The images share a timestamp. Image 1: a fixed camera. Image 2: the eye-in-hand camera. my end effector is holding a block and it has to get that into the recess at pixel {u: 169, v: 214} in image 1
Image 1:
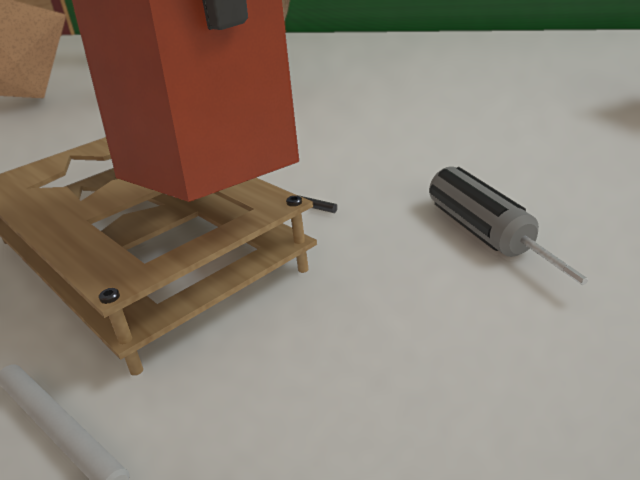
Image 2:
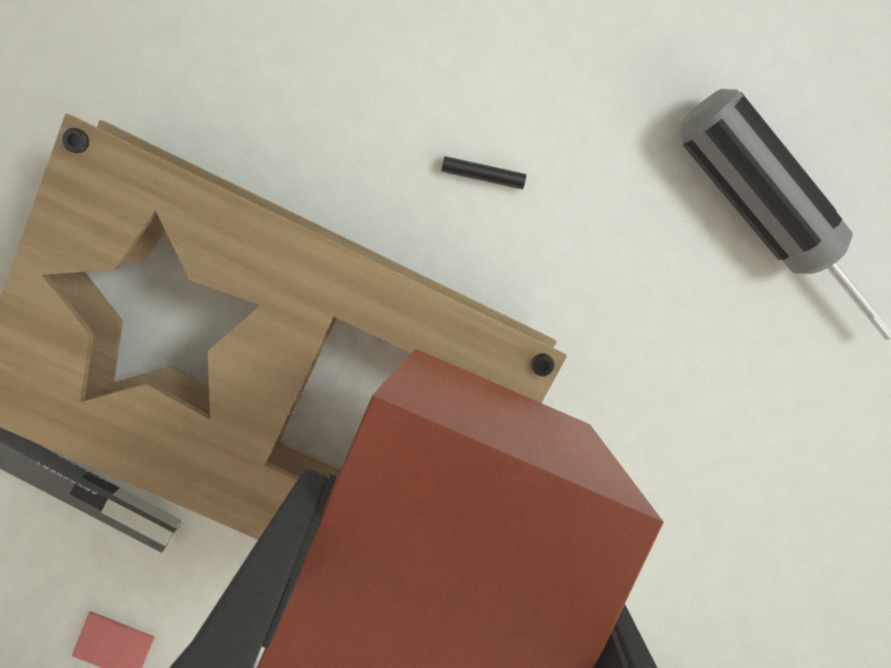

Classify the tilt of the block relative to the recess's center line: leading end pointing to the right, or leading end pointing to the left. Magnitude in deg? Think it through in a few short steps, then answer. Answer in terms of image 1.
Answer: Leading end at x=207, y=170
50 mm back along its center line: x=183, y=35
If it were straight, that would be at x=178, y=38
The difference has a component of 6.4 px to the right
At about 2.91 px/mm, that's 6.4 / 2.91 = 2.2 mm
Its rear end leans asin(2.2 / 50) = 3° that way, so its leading end points to the left
Final answer: 3° left
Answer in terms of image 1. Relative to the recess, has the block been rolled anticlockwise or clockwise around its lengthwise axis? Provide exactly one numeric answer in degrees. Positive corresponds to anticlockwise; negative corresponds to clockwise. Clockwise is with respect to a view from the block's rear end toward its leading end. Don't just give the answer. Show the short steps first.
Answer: Across its leading end, its midline runs from x=149, y=189 to x=257, y=154
Matched to the recess, that would run from x=147, y=189 to x=259, y=154
So it's rolled about 3° anticlockwise
Final answer: 3
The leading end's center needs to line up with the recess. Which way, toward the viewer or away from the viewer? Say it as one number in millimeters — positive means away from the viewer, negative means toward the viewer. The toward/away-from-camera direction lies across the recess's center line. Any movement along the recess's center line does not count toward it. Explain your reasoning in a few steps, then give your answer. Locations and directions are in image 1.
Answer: Image 1: leading end at x=207, y=170, recess at x=169, y=214
Image 2: leading end at x=464, y=470, recess at x=376, y=428
Let g be the gap along the axis, d the offset away from image 1's camera, and s the offset to the right in image 1
s ≈ 19.0 mm
In image 1 it looks 13.2 mm out along the axis: 0.89 g + 0.45 d - 0.02 s = 13.2
In image 2 it looks 26.2 mm across the axis (right is positive): -0.81 d + 0.59 s = 26.2
Solving: g = 24.6 mm, d = -18.5 mm
Final answer: 18.5
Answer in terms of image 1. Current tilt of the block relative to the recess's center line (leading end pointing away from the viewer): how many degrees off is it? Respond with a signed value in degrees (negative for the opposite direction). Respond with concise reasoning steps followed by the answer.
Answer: Leading end at x=207, y=170
50 mm back along its center line: x=183, y=35
If it were straight, that would be at x=178, y=38
The difference has a component of 4.2 px away from the viewer
At about 0.62 px/mm, that's 4.2 / 0.62 = 6.8 mm
Its rear end leans asin(6.8 / 50) = 8° that way, so its leading end points toward the viewer
Final answer: -8
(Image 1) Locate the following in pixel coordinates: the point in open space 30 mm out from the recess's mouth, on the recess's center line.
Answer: x=152, y=150
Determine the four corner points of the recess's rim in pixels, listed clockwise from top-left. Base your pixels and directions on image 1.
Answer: x=86, y=220, x=188, y=176, x=254, y=208, x=144, y=263
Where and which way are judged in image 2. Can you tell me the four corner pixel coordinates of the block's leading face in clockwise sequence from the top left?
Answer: x=415, y=348, x=589, y=423, x=513, y=590, x=343, y=516
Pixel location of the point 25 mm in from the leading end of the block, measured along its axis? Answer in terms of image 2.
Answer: x=462, y=500
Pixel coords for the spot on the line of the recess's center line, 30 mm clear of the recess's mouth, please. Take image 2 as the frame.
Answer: x=365, y=468
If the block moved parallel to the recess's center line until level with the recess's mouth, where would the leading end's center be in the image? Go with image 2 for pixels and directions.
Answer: x=462, y=438
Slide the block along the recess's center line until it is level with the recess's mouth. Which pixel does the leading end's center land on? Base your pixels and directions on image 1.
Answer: x=219, y=224
